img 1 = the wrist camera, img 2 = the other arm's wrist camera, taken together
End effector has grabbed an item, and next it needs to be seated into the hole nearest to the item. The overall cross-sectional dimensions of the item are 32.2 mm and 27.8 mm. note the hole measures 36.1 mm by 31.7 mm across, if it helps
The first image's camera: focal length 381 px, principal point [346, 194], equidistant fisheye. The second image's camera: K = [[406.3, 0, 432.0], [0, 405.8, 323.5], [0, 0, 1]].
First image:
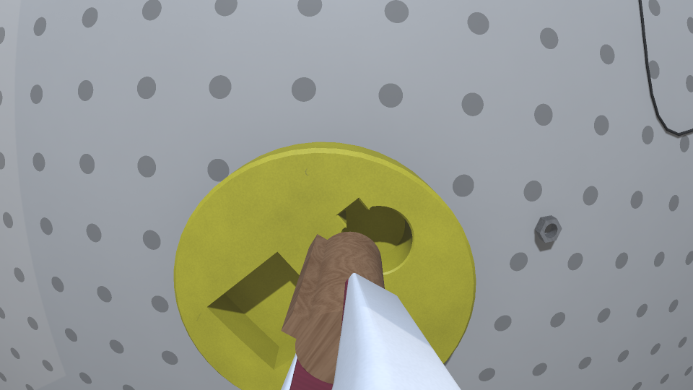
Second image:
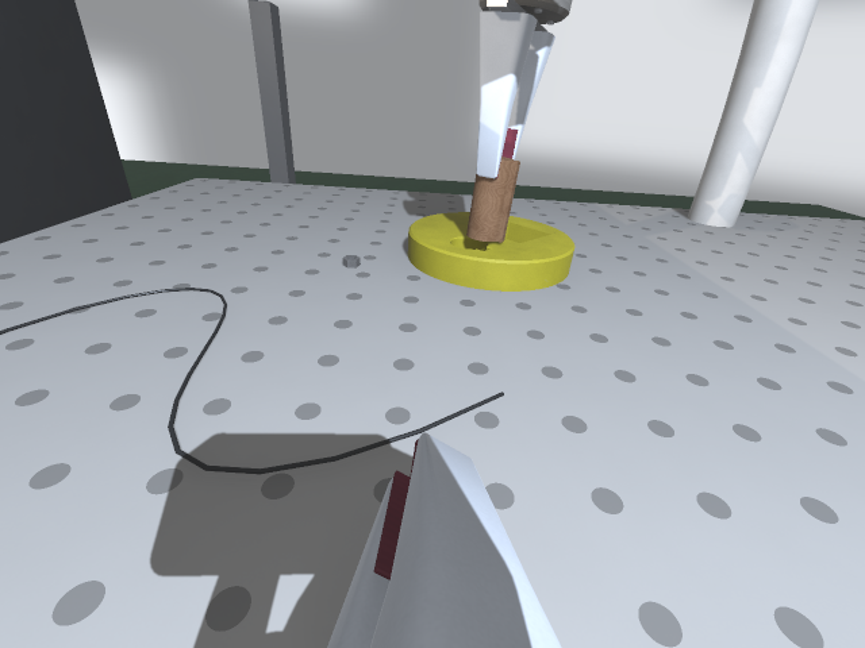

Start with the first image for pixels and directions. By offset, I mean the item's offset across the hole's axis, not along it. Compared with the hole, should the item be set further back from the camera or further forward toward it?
Further forward
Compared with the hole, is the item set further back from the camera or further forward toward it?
Further back
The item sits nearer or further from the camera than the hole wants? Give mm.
Further, 6 mm.
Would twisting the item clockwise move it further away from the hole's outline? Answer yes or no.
No
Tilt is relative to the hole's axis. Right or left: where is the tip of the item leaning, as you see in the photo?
right
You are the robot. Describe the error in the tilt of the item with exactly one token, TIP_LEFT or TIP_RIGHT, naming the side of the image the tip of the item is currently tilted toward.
TIP_RIGHT
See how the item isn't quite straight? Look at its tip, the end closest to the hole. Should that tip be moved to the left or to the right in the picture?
Left
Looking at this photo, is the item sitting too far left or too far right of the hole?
It's sitting too far left.
